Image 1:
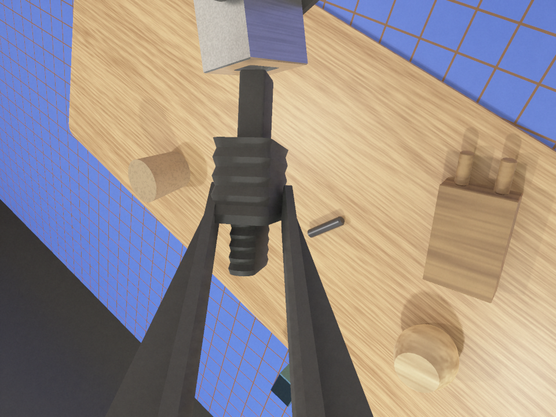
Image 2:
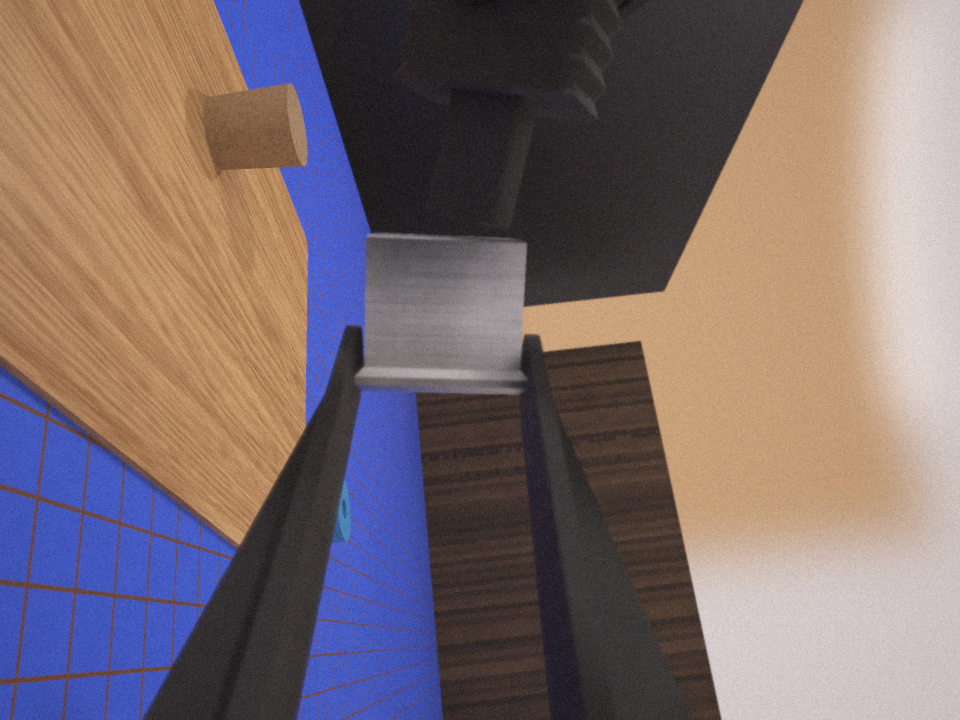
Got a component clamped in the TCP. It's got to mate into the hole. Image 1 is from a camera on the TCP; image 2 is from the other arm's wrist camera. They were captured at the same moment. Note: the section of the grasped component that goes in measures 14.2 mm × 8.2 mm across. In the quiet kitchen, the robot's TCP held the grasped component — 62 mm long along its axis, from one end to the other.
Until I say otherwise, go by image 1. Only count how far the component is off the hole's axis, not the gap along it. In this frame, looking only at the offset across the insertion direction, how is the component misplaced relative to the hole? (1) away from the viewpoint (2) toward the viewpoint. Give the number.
2
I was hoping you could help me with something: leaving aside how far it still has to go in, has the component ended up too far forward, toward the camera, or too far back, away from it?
forward
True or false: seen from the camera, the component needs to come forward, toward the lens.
False
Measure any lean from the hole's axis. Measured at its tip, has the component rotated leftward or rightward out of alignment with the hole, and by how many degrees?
Rightward, 9.2°
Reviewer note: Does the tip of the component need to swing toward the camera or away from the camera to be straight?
The tip needs to swing 6.1° toward the camera.
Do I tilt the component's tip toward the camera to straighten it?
Yes.
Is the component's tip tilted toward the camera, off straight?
No.
